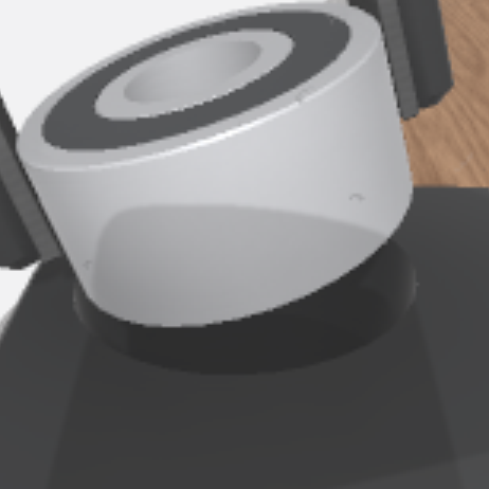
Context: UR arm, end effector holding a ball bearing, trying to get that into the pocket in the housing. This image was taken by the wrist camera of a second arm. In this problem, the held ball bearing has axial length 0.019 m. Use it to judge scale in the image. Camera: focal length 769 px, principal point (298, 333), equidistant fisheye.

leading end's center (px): (240, 211)
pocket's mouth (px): (244, 272)
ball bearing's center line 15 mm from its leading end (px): (202, 101)
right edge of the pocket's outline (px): (412, 264)
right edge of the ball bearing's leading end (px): (408, 168)
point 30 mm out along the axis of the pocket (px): (234, 27)
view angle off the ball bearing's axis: 61.5°
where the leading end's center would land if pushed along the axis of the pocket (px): (243, 263)
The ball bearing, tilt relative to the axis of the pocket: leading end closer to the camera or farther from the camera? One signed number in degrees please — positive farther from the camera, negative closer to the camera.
5.0
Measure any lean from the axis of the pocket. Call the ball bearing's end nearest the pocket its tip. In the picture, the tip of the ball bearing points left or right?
right
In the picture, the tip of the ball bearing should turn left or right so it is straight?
left
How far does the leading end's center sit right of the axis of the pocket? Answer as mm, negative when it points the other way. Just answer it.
0
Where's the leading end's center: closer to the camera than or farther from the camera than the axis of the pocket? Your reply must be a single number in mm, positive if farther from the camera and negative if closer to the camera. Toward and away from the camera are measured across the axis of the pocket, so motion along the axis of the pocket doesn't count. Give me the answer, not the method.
2
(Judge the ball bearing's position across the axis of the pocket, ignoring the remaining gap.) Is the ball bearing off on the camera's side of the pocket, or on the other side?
the other side
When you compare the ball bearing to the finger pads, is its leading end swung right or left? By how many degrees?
0.0°
